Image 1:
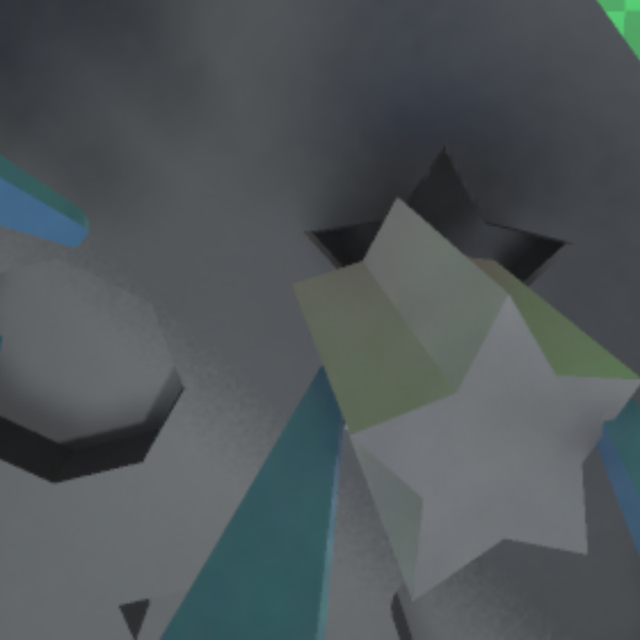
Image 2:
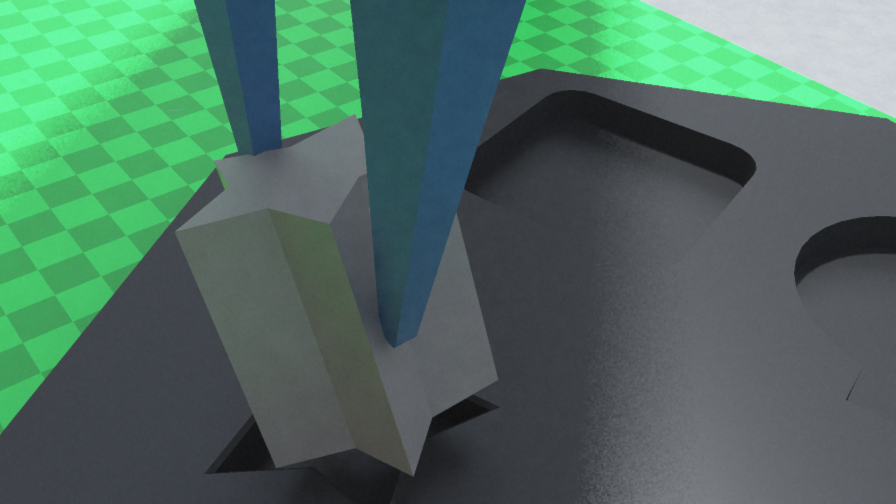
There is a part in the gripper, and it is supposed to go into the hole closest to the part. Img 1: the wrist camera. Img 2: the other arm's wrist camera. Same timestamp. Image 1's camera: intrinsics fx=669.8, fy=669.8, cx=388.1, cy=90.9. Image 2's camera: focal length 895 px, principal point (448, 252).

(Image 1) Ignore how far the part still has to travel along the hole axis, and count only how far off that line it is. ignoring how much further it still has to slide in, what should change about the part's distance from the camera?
make it closer
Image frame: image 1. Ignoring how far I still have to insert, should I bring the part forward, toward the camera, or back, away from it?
I should bring it forward.
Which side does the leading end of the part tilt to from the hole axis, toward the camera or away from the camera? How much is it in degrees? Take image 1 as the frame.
Away, 4°
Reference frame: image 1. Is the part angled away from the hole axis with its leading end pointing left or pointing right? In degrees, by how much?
Left, 17°
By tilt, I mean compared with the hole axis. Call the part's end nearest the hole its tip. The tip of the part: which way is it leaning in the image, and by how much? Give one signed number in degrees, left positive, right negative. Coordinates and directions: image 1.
17°
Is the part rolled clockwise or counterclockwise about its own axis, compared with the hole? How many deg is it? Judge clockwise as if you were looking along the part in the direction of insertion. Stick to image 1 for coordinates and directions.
Counterclockwise, 2°
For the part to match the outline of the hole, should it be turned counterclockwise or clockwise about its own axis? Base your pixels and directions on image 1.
Clockwise
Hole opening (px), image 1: (437, 278)
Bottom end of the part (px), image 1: (397, 304)
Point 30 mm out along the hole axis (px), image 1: (449, 363)
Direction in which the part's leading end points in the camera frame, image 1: [-0.29, -0.11, 0.95]
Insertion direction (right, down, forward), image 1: [0.00, -0.21, 0.98]
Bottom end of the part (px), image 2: (380, 401)
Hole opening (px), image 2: (347, 402)
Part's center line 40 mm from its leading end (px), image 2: (319, 219)
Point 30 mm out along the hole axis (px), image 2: (340, 291)
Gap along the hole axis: 7.1 mm
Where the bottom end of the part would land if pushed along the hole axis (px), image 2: (381, 425)
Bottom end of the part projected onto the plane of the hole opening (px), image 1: (397, 287)
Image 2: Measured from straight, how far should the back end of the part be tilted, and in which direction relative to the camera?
12°, toward the camera
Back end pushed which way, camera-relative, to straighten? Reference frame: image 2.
Toward the camera.
